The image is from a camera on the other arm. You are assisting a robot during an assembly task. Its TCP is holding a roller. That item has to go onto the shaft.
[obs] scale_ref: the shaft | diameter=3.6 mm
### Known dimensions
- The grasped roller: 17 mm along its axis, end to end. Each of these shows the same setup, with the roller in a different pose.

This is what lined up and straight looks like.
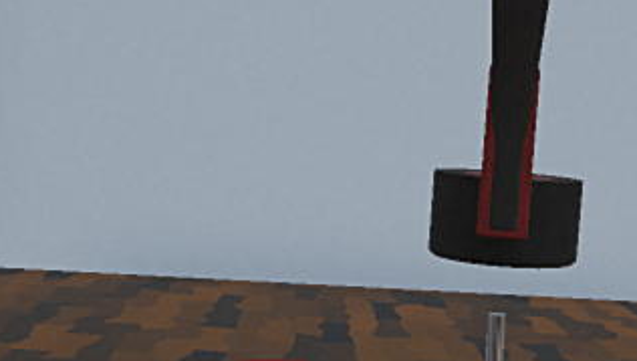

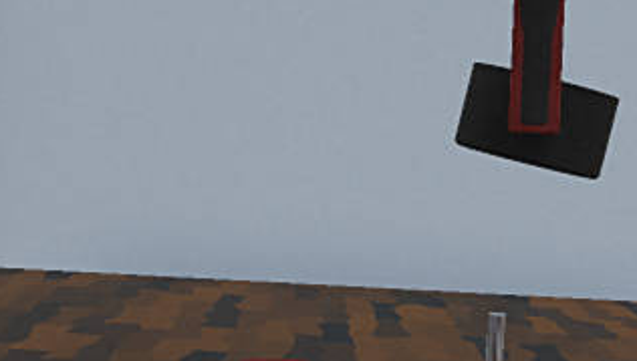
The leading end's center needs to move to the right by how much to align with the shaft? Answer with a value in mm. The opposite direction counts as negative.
-3
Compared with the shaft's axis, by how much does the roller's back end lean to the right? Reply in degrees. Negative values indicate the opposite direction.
10
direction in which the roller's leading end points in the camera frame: [-0.24, 0.97, 0.05]

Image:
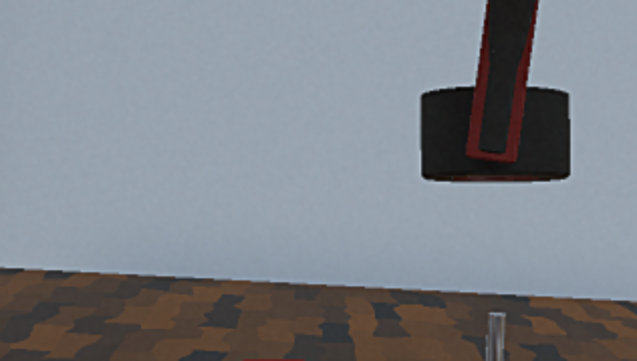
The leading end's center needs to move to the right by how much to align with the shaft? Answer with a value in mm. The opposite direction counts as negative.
3
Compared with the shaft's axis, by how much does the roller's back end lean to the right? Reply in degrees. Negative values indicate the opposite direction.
-5
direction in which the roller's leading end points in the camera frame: [0.00, 1.00, -0.06]

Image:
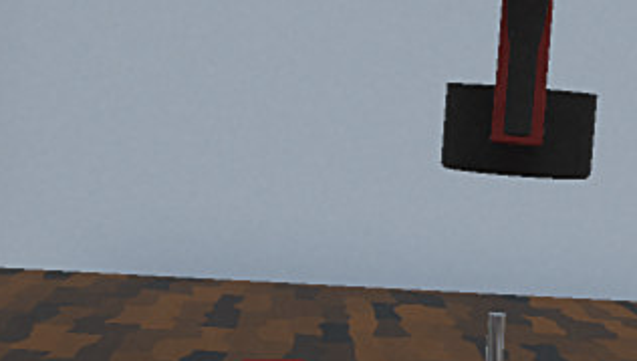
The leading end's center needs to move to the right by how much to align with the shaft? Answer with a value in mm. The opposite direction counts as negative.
-1
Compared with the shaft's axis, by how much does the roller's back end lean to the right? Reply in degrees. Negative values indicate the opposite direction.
0
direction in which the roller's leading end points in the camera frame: [-0.08, 1.00, 0.06]

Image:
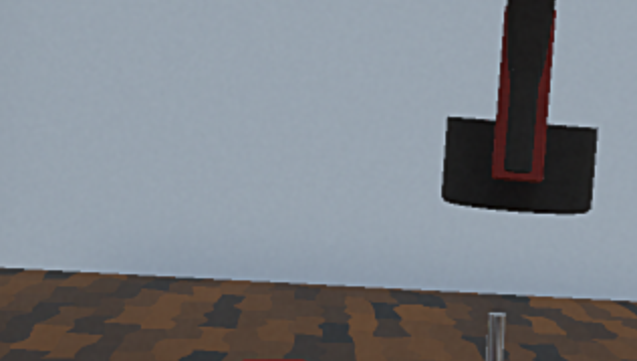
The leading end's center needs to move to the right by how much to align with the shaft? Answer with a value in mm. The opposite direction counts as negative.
-2
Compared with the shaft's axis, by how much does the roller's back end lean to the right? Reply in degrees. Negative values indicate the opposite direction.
0
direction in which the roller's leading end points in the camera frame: [-0.08, 1.00, 0.06]

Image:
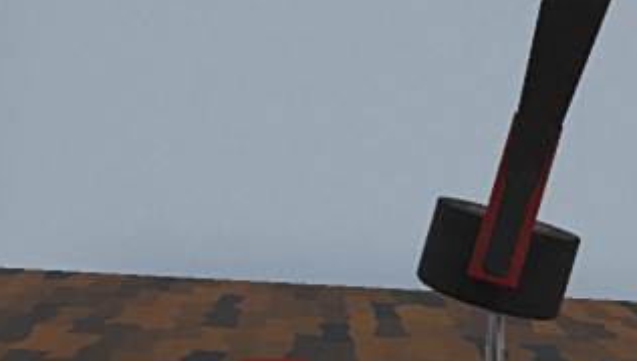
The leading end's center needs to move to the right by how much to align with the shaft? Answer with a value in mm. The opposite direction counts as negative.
3
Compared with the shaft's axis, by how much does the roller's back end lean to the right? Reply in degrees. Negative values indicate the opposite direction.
12
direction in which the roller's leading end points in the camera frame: [-0.28, 0.96, 0.06]

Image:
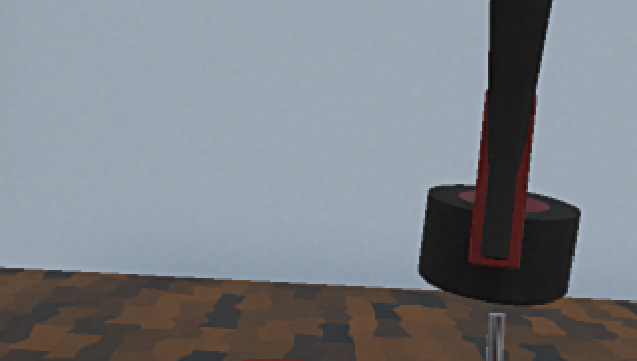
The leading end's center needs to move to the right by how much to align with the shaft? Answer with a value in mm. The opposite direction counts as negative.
2
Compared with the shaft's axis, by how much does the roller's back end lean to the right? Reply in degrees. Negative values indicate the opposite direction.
4
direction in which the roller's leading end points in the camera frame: [-0.14, 0.98, 0.17]

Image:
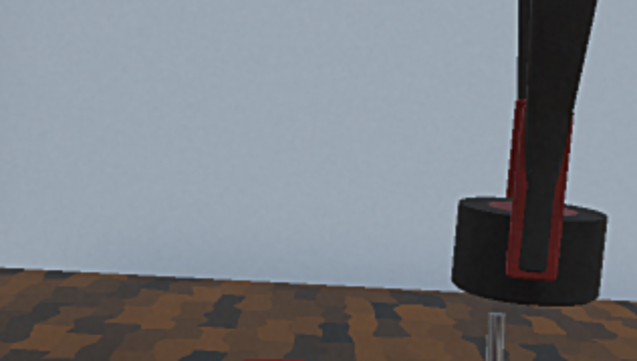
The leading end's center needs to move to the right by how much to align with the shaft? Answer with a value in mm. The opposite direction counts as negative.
-5
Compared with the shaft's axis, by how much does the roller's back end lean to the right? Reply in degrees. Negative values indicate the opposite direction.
1
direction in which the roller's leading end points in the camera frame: [-0.10, 0.99, 0.10]
